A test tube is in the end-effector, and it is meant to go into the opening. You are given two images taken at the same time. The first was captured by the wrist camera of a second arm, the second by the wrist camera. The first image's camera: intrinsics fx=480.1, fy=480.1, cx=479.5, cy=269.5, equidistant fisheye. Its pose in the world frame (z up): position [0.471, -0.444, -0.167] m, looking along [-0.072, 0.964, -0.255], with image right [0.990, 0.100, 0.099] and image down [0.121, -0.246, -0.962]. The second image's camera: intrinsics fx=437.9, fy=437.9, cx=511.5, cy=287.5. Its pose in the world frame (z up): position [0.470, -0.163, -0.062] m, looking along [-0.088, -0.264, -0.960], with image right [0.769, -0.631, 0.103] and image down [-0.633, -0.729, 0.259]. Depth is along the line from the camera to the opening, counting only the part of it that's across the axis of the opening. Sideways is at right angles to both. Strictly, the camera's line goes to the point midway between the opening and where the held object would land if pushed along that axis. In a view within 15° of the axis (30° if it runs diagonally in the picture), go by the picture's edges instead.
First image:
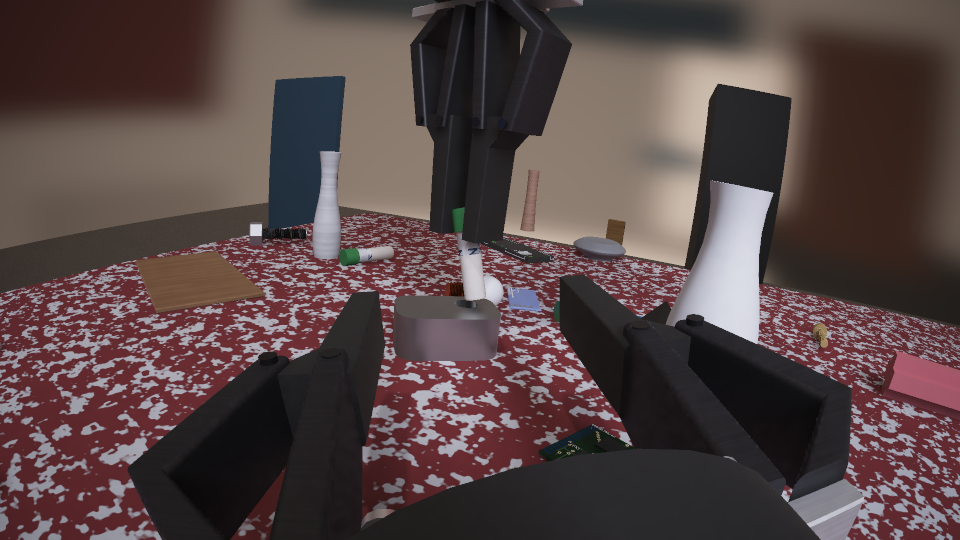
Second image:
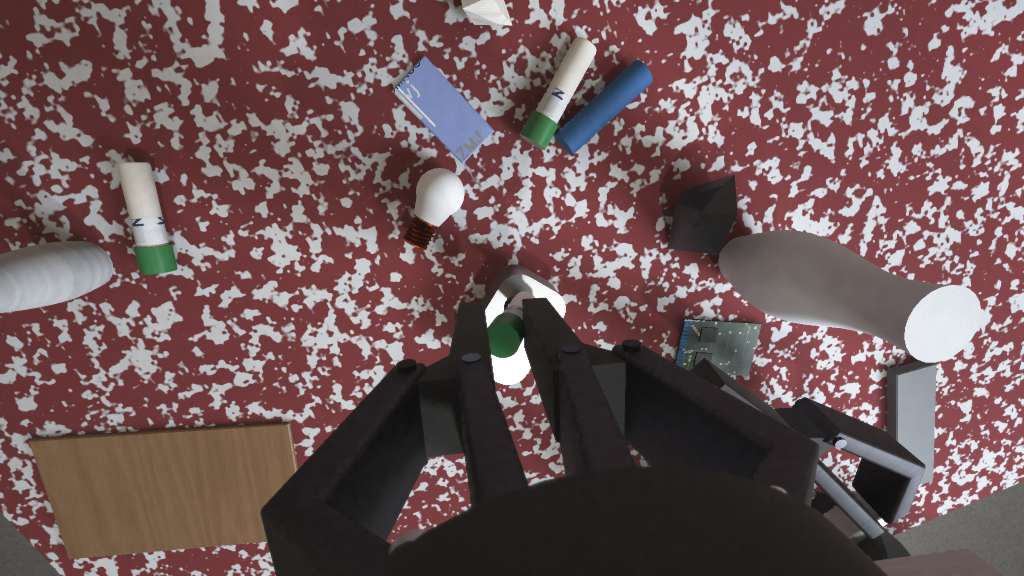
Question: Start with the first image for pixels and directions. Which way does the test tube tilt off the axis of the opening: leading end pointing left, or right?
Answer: Right
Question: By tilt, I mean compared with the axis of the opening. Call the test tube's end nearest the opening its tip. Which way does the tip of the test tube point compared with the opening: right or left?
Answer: Right
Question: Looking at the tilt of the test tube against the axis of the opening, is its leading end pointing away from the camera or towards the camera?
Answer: Towards
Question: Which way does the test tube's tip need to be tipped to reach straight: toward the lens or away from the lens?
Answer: Away from the lens, by 13°.
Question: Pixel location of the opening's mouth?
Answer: [465, 303]
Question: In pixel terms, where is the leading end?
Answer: [475, 298]
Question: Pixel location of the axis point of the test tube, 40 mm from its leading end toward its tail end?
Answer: [465, 217]
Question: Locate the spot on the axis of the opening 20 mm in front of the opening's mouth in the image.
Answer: [469, 264]
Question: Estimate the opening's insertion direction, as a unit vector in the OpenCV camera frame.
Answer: [-0.10, 0.96, 0.26]
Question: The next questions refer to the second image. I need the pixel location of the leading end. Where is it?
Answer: [525, 302]
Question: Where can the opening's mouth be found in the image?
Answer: [516, 307]
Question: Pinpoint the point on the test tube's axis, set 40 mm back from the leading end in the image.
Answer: [504, 335]
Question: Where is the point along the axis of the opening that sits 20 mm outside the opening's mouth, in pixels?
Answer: [522, 322]
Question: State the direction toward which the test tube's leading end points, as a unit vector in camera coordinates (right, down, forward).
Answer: [0.21, -0.26, 0.94]
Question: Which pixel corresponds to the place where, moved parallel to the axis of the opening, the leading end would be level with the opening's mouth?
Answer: [524, 300]
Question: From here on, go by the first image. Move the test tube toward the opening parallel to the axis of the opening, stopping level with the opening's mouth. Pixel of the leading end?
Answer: [475, 304]
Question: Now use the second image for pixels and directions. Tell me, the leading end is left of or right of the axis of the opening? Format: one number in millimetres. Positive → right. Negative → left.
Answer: 4.3
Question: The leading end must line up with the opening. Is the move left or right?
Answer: Left
